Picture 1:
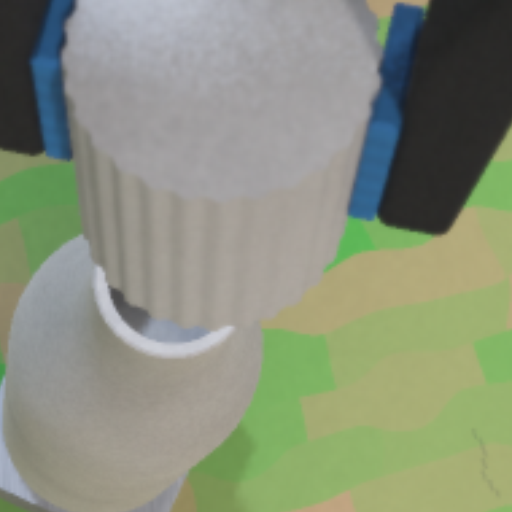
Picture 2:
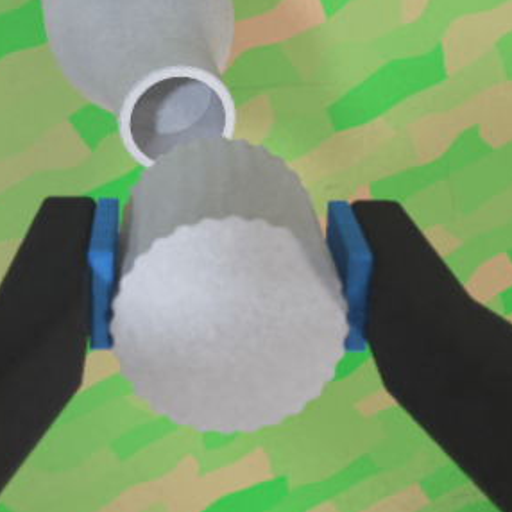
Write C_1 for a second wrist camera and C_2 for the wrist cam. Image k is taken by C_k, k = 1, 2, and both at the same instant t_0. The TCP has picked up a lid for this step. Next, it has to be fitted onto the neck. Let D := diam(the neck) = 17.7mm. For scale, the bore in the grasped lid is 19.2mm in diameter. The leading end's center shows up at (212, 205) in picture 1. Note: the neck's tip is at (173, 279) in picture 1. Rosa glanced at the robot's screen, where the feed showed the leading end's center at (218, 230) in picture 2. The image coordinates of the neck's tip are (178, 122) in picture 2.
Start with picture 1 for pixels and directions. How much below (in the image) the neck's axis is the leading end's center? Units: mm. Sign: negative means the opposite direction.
+0.1
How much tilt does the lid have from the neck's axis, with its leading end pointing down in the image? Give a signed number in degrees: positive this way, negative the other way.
+9.5
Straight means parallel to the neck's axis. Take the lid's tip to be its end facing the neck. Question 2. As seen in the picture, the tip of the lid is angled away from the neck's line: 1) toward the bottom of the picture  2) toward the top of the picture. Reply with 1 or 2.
1
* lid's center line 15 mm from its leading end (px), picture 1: (216, 133)
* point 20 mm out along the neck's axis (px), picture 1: (194, 238)
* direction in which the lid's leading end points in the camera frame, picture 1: [0.07, 0.26, 0.96]
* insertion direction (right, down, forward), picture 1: [-0.04, 0.10, 0.99]
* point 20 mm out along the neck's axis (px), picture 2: (199, 180)
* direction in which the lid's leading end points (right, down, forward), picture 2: [-0.05, -0.33, 0.94]
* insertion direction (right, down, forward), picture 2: [-0.18, -0.45, 0.87]
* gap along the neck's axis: 34.1 mm
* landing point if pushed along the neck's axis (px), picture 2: (178, 122)
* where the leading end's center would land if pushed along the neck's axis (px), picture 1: (172, 280)
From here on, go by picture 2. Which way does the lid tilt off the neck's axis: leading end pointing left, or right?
right
